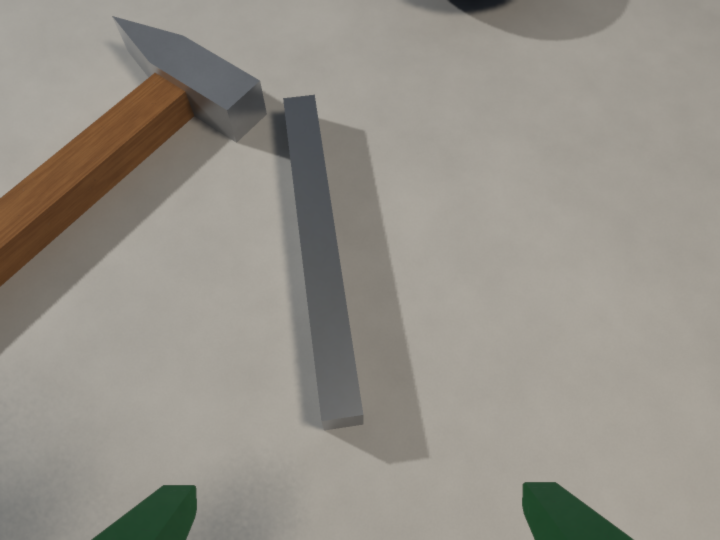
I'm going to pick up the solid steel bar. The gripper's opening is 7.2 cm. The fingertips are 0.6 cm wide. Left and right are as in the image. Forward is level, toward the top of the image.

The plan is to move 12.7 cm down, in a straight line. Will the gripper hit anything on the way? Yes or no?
No
